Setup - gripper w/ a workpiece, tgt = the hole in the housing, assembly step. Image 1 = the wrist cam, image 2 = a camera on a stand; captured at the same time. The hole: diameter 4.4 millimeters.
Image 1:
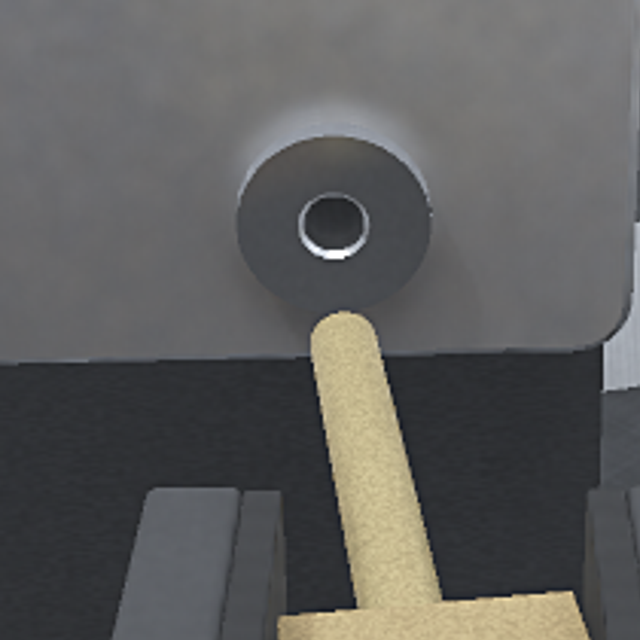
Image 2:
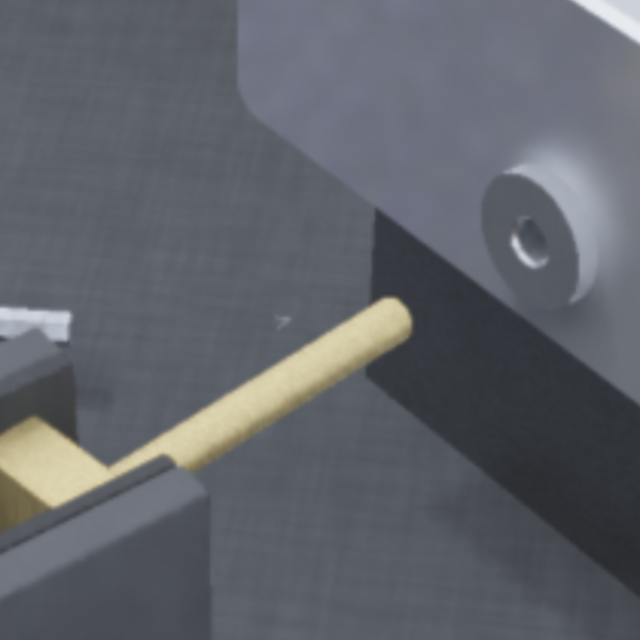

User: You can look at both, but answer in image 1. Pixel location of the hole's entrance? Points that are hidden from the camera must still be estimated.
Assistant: [333, 225]
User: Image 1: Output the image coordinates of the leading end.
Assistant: [342, 340]
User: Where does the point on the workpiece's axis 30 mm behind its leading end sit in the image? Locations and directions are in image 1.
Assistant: [401, 612]
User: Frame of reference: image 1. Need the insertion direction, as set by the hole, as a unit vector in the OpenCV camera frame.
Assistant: [-0.04, -0.37, 0.93]
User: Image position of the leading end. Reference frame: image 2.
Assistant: [397, 317]
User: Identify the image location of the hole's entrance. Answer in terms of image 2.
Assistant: [529, 242]
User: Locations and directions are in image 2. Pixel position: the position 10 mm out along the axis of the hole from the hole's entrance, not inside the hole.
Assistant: [451, 282]
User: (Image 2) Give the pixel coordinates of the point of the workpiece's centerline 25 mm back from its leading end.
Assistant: [204, 437]
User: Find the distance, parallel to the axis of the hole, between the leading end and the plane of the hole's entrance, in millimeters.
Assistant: 17.4 mm
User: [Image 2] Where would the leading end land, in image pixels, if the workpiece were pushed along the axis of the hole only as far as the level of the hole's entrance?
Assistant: [534, 245]
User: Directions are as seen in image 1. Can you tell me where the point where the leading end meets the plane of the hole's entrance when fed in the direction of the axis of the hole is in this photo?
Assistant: [343, 225]
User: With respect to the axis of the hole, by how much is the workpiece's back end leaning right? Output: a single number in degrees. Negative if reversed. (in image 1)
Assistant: 6
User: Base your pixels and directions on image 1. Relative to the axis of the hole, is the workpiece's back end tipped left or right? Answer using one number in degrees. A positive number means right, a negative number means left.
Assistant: 6
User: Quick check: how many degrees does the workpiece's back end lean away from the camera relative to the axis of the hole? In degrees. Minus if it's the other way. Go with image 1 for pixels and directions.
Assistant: -1
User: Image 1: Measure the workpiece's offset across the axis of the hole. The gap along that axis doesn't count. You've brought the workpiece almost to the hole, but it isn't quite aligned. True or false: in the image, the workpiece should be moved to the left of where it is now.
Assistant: True
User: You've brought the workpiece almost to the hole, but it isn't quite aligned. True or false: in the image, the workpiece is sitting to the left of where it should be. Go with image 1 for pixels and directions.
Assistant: False
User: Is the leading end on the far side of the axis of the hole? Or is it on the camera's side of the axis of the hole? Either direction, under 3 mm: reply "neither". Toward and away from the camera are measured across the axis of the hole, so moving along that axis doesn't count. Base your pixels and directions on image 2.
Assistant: neither
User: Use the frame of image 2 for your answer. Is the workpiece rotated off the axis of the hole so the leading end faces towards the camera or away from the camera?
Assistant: Away
